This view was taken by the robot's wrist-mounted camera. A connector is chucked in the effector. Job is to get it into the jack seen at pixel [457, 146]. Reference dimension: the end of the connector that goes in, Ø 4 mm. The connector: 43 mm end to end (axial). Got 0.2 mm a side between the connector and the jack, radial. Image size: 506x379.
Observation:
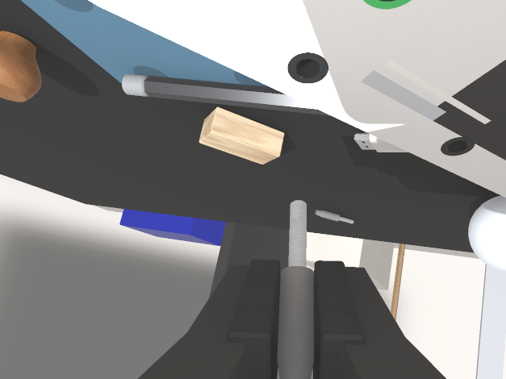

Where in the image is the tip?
[298, 202]
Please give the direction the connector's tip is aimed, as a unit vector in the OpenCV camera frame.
[0.02, -0.86, 0.50]
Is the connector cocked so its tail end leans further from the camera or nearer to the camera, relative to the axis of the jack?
nearer
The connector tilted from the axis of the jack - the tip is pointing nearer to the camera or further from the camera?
further
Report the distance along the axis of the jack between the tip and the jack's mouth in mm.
5.9 mm
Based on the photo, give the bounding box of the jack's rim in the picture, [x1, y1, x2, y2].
[446, 140, 468, 152]
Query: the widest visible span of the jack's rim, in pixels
22 px
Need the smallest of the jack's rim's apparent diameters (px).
11 px
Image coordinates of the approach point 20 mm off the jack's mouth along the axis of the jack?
[473, 232]
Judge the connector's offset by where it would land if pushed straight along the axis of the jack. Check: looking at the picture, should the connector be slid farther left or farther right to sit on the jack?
Farther right
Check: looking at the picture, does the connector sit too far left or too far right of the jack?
Too far left
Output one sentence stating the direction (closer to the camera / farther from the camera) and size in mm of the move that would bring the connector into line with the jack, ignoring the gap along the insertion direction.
Move it 9.2 mm closer to the camera.
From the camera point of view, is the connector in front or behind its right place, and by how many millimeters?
Behind, 9.2 mm
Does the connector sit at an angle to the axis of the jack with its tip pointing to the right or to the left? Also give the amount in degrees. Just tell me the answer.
left, 1°
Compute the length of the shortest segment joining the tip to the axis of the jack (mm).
37.4 mm
